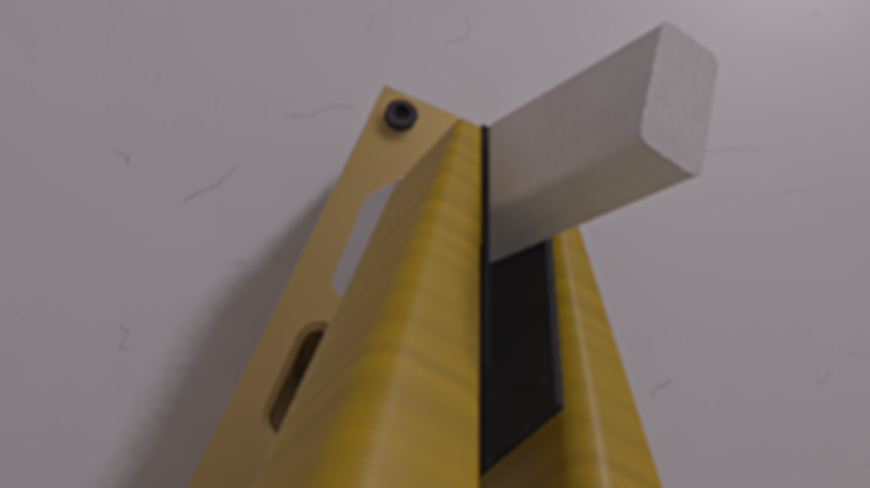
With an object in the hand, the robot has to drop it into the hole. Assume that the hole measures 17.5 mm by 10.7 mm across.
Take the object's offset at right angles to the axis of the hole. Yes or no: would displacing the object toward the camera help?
Yes
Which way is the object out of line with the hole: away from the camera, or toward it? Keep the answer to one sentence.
It is out of line away from the camera.
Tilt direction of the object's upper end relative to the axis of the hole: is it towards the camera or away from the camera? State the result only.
Towards
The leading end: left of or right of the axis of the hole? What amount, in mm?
0 mm
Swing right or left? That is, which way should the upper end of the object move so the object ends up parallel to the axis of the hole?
Left
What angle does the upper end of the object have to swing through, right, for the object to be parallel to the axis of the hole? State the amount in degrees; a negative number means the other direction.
-21.1
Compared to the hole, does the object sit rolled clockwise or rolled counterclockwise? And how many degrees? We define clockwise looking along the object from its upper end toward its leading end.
Counterclockwise, 3.1°
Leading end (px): (371, 252)
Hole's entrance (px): (318, 385)
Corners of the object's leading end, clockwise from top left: (366, 192), (410, 218), (376, 314), (328, 287)
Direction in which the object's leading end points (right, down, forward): [-0.55, 0.43, 0.71]
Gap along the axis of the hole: 40 mm
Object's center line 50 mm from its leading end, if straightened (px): (459, 27)
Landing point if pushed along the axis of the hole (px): (329, 358)
